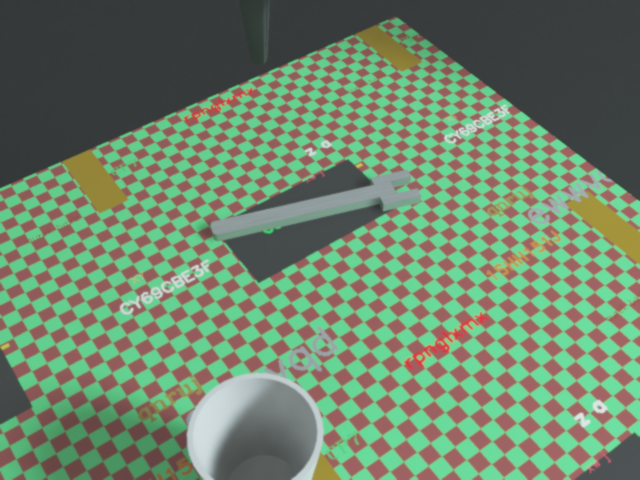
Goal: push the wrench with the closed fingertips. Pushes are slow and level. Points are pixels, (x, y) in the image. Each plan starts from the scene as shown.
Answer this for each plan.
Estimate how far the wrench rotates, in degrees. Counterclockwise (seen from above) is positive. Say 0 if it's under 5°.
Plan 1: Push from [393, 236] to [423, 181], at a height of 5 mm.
10
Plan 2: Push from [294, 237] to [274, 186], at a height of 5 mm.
-29
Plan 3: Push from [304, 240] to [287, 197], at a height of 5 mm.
-21
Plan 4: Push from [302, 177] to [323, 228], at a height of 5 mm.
24
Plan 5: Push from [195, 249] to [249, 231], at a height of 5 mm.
0
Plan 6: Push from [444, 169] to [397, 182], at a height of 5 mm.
0
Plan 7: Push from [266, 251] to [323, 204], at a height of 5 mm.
-11
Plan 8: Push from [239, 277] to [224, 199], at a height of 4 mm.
-22
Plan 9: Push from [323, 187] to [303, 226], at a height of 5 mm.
12
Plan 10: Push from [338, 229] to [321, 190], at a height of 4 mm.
17
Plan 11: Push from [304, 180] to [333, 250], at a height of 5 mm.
38
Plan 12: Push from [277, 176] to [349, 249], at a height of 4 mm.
44
